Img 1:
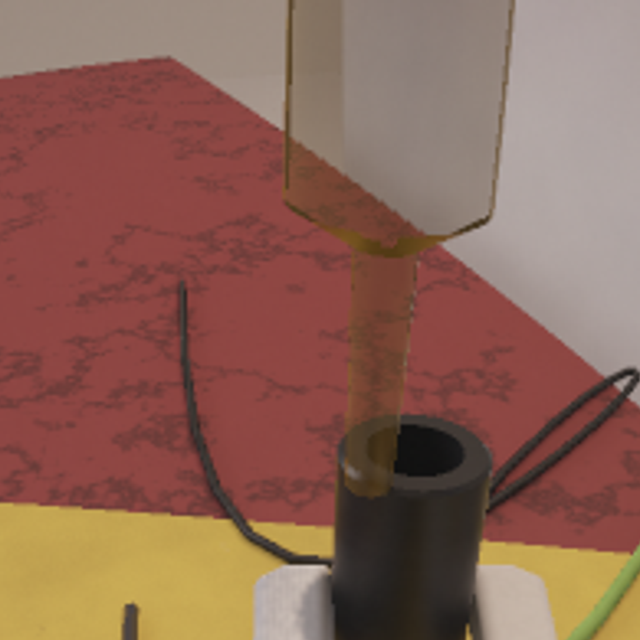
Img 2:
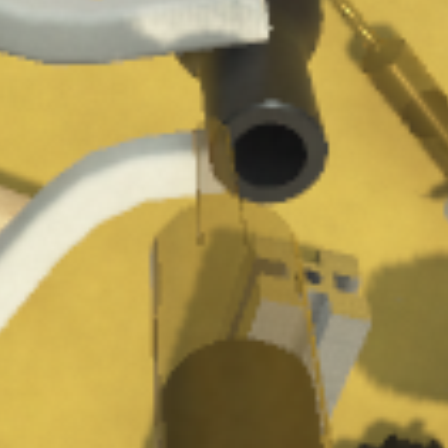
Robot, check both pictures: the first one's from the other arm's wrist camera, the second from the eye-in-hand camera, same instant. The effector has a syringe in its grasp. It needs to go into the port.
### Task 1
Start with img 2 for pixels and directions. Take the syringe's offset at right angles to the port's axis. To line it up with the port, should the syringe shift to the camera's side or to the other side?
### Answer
the other side

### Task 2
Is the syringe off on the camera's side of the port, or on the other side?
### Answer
the camera's side

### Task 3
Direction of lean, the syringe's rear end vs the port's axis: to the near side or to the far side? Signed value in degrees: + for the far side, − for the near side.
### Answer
1

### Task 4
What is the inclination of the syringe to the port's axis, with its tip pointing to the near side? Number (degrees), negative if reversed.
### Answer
1

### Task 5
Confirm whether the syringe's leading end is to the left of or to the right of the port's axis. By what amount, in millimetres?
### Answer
5.4 mm left

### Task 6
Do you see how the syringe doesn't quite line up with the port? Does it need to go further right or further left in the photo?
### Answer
It needs to go further right.

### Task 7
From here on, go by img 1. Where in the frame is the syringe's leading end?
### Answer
[367, 484]

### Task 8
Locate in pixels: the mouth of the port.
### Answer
[415, 449]

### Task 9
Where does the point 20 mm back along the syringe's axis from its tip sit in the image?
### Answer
[387, 221]

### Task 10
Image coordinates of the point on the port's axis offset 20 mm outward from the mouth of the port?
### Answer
[434, 201]

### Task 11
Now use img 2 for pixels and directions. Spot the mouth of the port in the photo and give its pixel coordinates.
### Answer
[268, 156]

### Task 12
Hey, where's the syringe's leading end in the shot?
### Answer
[211, 133]

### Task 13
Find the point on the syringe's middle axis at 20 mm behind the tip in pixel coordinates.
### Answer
[224, 251]

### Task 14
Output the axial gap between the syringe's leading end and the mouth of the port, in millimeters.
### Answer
0.2

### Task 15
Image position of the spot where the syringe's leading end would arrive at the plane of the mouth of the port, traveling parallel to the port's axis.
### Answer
[211, 132]

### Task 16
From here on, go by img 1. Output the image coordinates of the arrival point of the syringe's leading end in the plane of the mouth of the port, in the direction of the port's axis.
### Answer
[367, 486]

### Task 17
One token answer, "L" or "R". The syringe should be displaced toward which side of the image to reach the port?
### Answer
R

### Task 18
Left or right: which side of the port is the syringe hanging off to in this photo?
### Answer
left

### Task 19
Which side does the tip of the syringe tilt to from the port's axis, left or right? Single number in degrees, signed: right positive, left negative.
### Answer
-1
